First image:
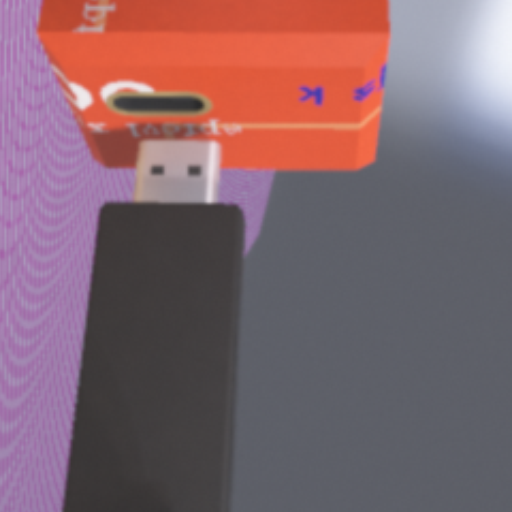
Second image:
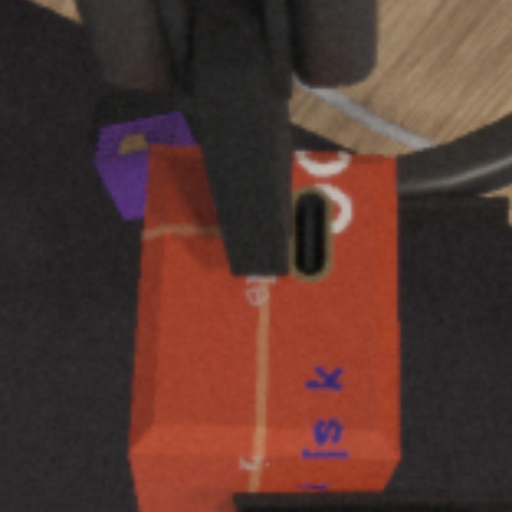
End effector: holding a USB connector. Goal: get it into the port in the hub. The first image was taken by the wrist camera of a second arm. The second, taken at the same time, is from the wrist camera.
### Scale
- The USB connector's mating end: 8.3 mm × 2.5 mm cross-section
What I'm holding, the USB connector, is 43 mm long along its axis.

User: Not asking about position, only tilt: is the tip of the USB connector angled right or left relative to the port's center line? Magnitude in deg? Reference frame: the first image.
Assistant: left, 1°

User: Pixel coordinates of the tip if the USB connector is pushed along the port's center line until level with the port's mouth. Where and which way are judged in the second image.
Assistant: (266, 248)

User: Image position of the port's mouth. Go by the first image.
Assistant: (158, 103)

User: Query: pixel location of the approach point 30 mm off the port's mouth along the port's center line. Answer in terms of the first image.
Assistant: (122, 427)

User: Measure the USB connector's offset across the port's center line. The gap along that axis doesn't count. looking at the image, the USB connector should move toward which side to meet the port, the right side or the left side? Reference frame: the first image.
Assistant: the left side

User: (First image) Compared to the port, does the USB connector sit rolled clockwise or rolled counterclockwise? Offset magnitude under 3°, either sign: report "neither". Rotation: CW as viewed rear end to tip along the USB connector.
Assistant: neither

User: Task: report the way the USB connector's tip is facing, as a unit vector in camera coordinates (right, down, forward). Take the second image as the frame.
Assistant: [0.01, 0.41, 0.91]

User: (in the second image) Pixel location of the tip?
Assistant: (267, 240)

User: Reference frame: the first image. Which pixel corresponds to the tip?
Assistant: (180, 143)

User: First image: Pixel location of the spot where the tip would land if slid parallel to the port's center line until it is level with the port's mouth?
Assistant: (182, 125)

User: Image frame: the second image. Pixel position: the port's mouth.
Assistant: (310, 233)

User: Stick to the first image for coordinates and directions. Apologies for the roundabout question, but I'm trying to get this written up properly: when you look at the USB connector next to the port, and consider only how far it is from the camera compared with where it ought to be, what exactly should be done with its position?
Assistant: Move it closer to the camera

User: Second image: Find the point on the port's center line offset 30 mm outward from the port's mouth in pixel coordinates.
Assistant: (337, 90)

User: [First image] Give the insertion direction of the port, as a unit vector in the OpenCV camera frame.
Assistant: [0.01, -0.84, 0.54]

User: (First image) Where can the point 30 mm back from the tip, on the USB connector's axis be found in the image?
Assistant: (152, 469)

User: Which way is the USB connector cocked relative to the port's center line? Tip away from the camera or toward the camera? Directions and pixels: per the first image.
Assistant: toward

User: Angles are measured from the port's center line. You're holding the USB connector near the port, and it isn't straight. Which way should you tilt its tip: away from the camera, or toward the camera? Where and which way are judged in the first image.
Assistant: away

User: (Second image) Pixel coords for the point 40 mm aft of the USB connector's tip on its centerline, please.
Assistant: (231, 23)

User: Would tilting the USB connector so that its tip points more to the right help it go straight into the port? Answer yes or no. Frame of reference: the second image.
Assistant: no

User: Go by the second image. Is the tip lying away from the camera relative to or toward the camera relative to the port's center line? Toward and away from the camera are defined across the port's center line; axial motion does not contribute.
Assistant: toward
